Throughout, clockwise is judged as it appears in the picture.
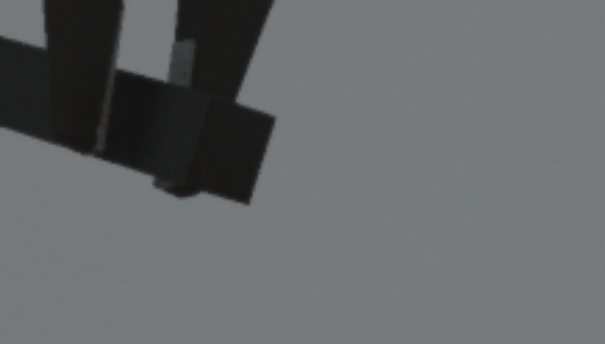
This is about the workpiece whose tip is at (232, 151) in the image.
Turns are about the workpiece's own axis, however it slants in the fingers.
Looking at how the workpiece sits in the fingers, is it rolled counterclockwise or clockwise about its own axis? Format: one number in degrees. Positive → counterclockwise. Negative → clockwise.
6
